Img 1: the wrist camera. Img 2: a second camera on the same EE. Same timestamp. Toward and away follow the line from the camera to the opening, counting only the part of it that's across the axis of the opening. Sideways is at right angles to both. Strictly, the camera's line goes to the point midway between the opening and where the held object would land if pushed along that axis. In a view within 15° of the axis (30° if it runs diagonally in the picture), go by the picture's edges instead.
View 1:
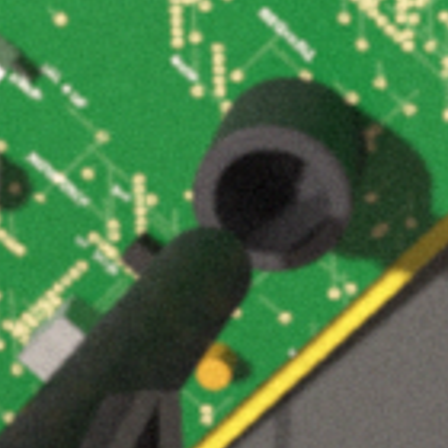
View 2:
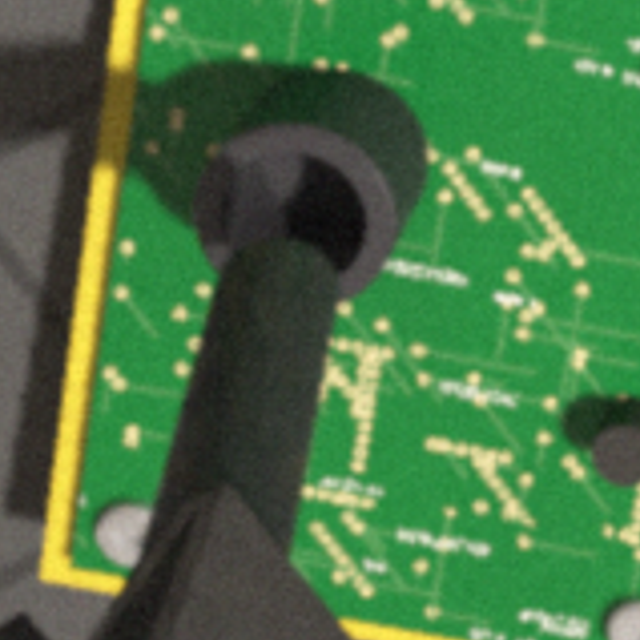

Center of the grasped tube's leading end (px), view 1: [206, 272]
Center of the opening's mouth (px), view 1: [271, 201]
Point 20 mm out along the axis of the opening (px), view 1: [234, 293]
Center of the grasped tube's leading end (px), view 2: [277, 291]
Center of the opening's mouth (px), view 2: [293, 220]
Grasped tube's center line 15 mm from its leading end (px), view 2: [251, 402]
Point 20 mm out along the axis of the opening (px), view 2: [226, 326]
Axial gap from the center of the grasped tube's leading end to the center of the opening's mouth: 16.8 mm
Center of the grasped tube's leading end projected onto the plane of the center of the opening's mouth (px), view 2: [330, 205]
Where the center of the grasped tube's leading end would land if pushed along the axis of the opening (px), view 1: [238, 196]

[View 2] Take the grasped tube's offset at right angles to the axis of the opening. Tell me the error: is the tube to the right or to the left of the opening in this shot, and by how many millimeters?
To the right, 3.1 millimeters

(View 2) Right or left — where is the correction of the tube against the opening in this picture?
Left

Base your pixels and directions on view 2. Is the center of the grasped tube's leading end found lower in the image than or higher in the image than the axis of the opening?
Higher

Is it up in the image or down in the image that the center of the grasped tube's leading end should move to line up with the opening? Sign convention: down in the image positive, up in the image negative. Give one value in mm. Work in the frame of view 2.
1.4

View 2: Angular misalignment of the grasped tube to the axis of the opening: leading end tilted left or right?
Left

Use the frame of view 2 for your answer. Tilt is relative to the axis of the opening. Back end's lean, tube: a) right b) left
a

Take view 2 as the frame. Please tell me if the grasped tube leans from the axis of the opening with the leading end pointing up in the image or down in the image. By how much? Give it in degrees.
6.4° up

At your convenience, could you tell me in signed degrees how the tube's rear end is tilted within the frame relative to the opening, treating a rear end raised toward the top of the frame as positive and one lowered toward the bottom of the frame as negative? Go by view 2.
-6.4°
